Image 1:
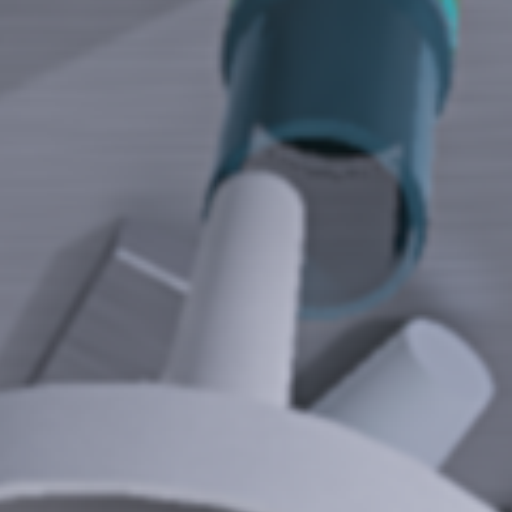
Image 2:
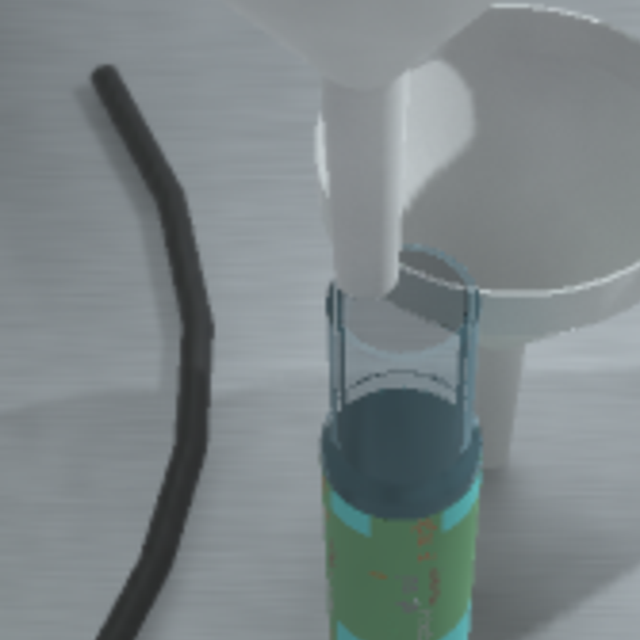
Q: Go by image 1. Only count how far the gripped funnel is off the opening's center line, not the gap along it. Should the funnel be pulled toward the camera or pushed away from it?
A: pushed
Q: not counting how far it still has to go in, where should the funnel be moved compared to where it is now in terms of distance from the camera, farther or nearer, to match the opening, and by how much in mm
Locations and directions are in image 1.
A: farther, 1.4 mm
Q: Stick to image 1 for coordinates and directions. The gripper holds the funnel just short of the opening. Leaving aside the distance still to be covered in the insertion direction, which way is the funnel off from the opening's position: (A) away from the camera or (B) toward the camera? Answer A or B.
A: B
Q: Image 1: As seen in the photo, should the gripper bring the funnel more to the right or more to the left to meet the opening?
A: It should bring it more to the right.
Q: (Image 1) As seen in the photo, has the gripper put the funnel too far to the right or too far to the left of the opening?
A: It has put it too far to the left.
